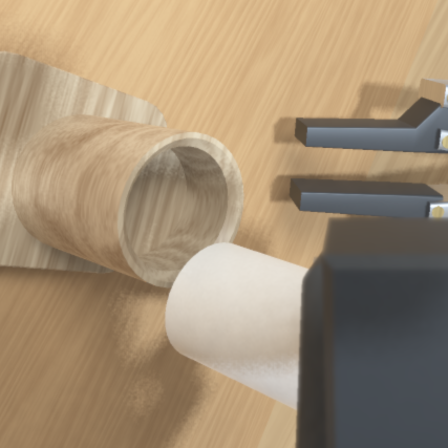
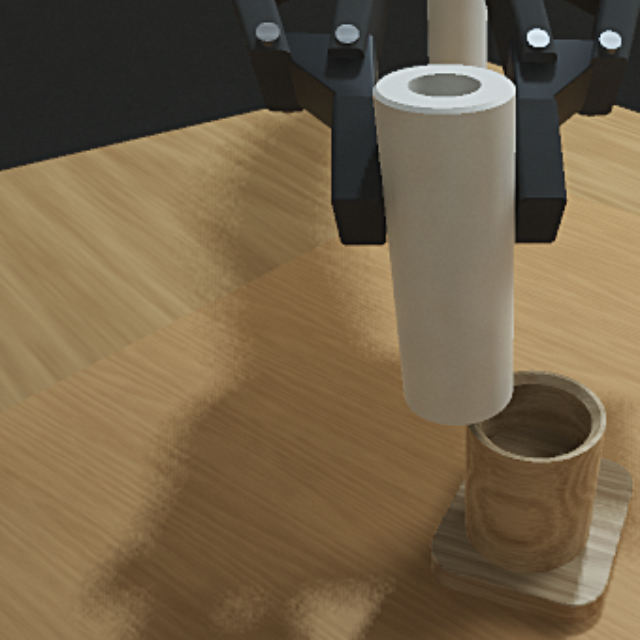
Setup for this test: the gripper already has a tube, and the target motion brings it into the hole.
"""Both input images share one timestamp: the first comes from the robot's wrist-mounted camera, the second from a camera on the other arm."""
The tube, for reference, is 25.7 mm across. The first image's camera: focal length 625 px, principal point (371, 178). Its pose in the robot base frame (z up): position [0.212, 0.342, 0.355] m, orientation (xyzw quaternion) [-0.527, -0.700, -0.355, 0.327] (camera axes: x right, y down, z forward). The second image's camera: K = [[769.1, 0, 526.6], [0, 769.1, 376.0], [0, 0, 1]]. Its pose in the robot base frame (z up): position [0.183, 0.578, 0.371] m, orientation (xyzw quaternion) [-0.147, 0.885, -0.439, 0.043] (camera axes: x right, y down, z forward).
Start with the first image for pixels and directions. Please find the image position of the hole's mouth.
(187, 210)

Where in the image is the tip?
(212, 299)

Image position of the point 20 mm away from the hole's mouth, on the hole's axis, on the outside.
(253, 228)

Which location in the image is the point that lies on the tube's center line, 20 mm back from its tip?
(282, 327)

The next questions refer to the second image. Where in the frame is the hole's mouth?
(536, 412)

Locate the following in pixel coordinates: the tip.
(458, 389)

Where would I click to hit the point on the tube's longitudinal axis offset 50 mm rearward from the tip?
(449, 192)

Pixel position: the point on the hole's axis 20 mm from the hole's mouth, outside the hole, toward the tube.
(541, 346)

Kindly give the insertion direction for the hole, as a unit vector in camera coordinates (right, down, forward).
[-0.05, 0.79, 0.61]

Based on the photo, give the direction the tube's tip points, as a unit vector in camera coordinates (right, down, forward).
[-0.02, 0.78, 0.62]

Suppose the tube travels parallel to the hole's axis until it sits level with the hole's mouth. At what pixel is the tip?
(458, 413)

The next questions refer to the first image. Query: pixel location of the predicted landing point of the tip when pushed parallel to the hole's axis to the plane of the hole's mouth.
(189, 291)

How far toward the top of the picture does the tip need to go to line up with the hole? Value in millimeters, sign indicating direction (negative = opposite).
16.6

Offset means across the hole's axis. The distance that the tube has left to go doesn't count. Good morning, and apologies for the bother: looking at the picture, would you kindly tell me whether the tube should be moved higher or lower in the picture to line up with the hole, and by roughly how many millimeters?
Higher, by 16.6 mm

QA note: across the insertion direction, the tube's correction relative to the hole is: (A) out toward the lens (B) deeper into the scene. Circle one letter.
A
